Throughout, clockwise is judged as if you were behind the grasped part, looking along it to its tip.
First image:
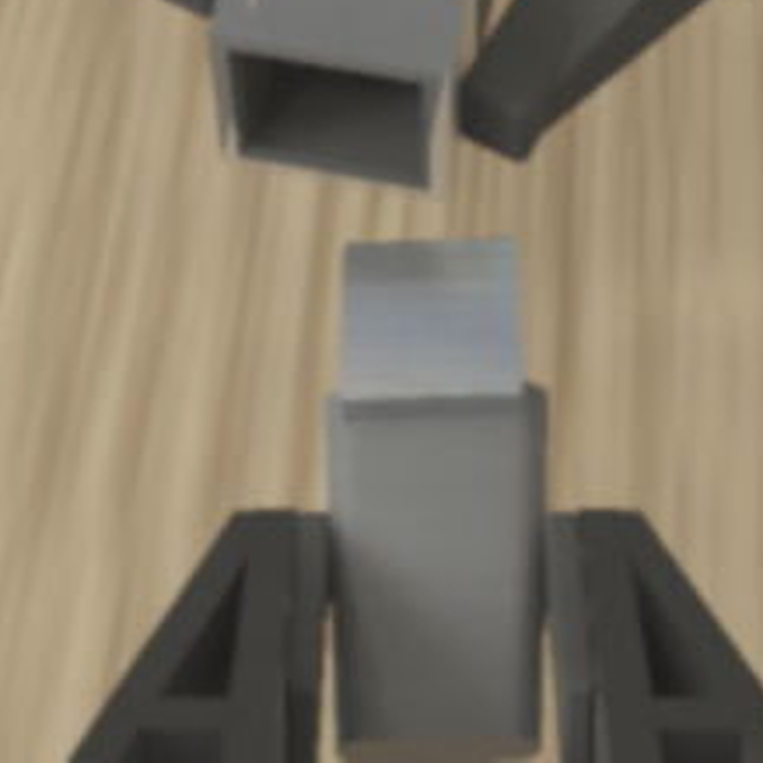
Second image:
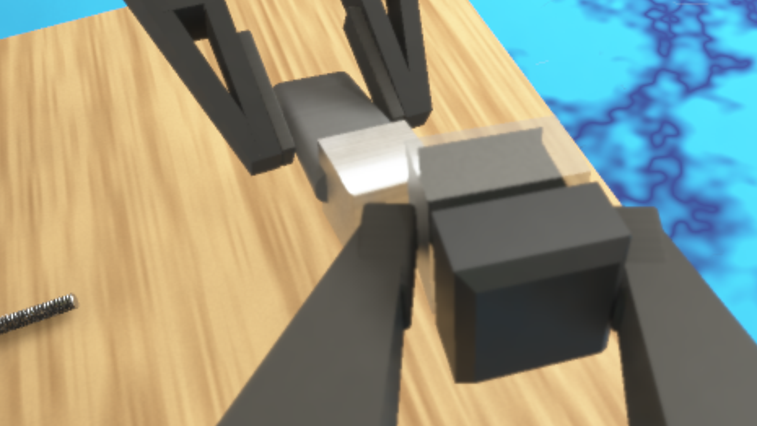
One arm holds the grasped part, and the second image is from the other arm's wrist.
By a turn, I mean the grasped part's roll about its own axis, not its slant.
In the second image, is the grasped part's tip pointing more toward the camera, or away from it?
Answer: Toward
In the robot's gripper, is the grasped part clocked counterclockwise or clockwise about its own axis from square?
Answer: Counterclockwise
